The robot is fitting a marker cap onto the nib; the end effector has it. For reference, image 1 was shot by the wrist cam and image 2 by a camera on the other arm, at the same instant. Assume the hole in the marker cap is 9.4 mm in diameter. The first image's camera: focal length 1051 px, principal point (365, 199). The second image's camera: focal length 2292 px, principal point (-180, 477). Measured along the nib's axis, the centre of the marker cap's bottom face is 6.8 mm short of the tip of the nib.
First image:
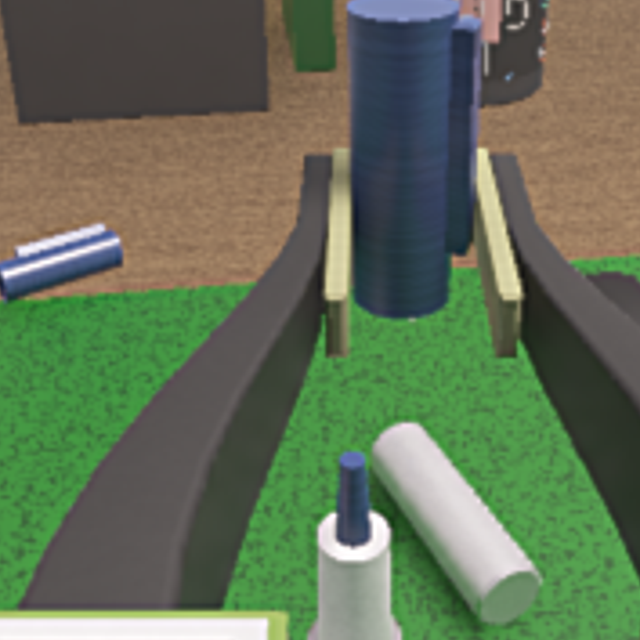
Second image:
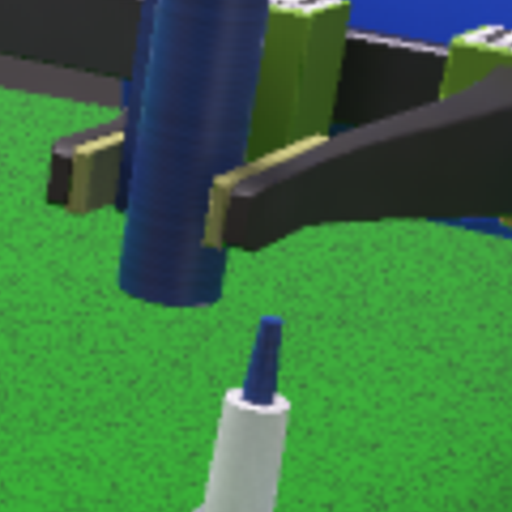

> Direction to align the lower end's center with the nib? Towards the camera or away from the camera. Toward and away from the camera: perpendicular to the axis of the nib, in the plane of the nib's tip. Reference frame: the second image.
away
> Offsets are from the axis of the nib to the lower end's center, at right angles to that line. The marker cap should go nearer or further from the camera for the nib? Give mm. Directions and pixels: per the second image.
Further, 18 mm.
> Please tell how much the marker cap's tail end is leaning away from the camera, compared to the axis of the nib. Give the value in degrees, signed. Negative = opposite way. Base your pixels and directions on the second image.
-1
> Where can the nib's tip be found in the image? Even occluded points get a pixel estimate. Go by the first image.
(352, 459)
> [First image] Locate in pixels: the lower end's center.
(401, 295)
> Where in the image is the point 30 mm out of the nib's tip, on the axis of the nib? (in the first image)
(349, 196)
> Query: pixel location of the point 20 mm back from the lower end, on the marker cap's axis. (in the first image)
(402, 136)
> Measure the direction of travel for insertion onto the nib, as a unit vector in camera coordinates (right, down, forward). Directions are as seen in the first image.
[0.00, 0.89, 0.45]
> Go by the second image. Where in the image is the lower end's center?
(168, 291)
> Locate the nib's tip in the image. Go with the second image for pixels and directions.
(271, 319)
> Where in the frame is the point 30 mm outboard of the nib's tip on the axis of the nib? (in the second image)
(317, 65)
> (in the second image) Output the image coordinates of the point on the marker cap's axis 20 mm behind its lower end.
(196, 112)
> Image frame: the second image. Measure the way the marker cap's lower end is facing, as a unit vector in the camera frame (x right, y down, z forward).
[-0.09, 0.91, 0.39]
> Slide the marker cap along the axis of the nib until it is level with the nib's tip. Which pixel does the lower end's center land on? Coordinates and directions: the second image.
(159, 349)
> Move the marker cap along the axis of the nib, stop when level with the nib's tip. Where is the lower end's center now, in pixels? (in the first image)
(400, 343)
